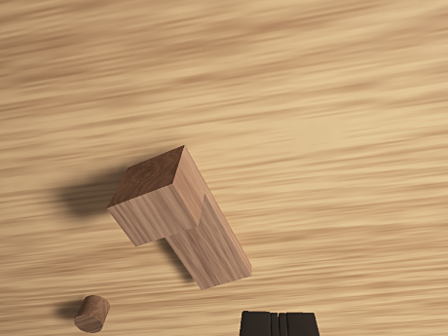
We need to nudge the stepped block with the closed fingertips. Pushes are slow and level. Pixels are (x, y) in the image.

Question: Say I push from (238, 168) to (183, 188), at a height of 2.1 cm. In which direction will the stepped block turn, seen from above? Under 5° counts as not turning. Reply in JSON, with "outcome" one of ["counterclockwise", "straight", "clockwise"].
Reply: {"outcome": "counterclockwise"}
